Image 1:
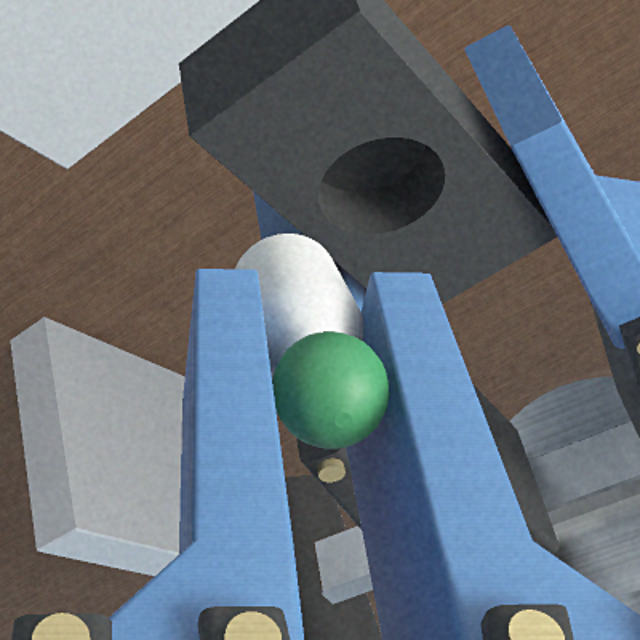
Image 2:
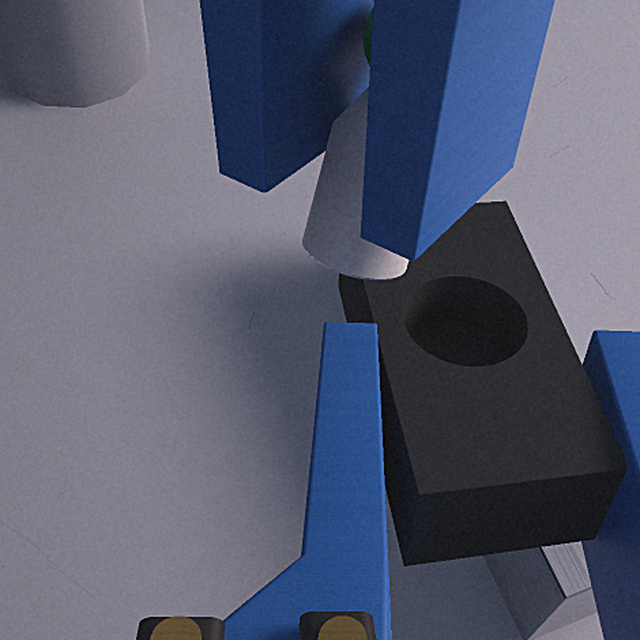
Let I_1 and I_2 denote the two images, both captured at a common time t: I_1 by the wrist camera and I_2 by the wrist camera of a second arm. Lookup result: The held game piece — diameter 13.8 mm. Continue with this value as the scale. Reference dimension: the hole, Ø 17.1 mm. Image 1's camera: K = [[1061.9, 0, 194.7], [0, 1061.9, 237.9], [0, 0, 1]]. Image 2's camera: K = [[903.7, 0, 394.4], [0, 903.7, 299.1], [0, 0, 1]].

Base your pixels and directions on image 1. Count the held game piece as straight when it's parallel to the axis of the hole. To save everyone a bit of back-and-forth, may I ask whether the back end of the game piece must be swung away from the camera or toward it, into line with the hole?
Away
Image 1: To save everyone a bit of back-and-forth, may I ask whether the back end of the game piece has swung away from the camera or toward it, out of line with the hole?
Toward
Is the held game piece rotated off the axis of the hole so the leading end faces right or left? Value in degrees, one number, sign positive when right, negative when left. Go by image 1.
-7
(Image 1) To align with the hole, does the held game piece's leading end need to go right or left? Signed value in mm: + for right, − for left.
15.6
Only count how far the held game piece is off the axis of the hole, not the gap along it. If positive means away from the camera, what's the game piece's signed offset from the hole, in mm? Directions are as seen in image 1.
+2.8 mm
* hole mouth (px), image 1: (381, 187)
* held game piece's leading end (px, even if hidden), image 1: (283, 281)
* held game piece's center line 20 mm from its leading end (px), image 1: (314, 353)
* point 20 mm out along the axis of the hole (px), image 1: (418, 297)
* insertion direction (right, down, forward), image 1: [-0.09, -0.69, 0.72]
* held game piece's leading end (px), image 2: (353, 257)
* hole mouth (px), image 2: (465, 319)
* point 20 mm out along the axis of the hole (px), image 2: (490, 203)
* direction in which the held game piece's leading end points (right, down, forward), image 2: [-0.28, 0.87, 0.40]
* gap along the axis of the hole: 9.2 mm
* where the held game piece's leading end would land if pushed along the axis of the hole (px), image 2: (349, 307)
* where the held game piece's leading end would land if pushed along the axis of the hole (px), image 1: (273, 233)
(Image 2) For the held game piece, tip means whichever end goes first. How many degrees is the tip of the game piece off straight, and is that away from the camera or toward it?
20°, toward the camera
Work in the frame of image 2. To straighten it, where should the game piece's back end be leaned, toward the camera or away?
It should be leaned toward the camera.
